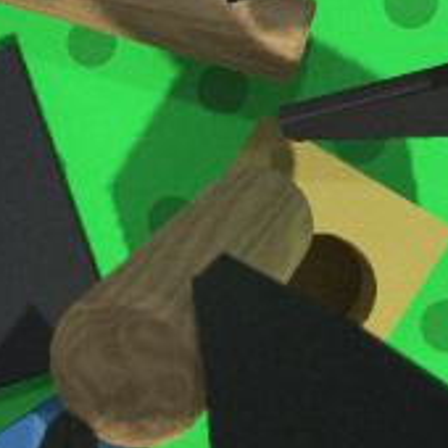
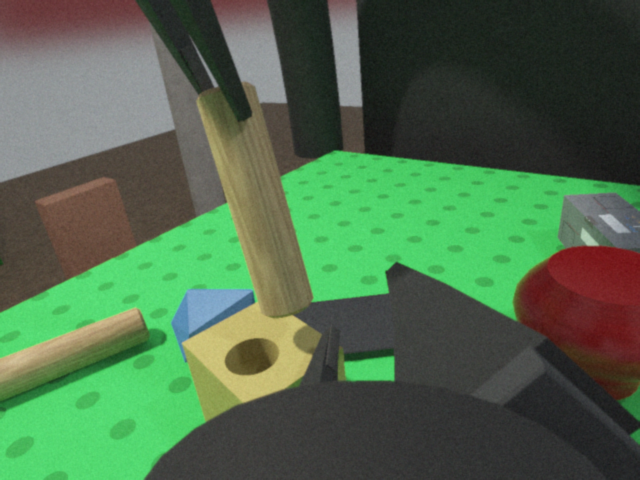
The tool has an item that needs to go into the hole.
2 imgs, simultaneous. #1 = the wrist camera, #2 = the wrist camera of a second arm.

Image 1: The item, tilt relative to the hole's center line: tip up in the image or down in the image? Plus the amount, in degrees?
up, 13°
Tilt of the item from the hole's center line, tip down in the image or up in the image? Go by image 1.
up
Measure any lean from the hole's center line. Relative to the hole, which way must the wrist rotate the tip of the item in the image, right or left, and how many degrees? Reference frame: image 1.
Left, 11 degrees
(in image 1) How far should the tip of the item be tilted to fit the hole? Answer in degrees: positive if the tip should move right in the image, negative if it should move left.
-11°
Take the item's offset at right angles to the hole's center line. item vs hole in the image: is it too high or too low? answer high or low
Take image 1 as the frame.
high
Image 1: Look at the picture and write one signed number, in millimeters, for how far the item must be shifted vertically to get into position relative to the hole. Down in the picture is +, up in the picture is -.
+14.4 mm
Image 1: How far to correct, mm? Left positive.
-12.9 mm
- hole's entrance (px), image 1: (319, 288)
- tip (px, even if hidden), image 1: (256, 220)
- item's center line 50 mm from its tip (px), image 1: (197, 288)
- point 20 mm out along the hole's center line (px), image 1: (324, 293)
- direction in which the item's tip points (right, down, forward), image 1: [0.36, -0.19, 0.91]
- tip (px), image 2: (288, 308)
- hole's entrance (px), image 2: (252, 355)
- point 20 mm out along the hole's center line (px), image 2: (244, 317)
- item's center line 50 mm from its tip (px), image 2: (255, 194)
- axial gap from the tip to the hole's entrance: 17.1 mm
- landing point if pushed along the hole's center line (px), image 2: (293, 339)
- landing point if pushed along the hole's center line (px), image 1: (257, 219)
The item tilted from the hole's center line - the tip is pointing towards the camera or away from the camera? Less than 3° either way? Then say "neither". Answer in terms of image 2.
towards
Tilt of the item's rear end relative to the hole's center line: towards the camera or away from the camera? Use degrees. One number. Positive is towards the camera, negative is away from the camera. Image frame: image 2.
-16
